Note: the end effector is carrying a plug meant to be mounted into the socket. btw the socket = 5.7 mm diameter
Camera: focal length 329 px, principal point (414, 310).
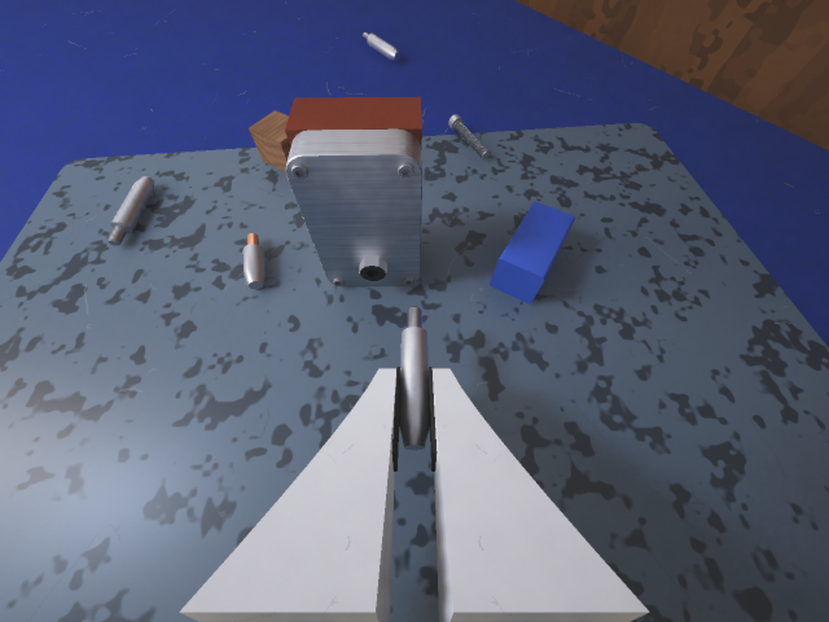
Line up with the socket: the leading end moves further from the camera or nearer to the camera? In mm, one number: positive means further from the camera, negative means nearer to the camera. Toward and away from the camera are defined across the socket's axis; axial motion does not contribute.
12.5
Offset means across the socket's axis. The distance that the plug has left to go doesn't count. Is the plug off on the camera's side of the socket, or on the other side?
the camera's side
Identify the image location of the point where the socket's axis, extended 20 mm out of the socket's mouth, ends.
(370, 312)
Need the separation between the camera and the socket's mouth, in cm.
15.0 cm
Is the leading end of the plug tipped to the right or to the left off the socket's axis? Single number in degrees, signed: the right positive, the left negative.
1
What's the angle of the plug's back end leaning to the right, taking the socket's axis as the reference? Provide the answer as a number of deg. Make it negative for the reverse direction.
-1
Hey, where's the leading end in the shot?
(414, 309)
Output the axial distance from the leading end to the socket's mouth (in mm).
25.5 mm
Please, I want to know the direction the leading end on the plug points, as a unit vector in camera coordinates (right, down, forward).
[0.00, -0.81, 0.58]
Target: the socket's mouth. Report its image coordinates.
(372, 273)
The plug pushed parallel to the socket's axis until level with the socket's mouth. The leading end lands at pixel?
(413, 257)
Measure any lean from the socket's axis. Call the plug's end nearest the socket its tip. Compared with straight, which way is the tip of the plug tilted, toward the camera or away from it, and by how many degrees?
Away from the camera, 6°
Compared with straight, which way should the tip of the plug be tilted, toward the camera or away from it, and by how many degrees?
Toward the camera, 6°
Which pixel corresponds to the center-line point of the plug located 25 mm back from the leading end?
(414, 369)
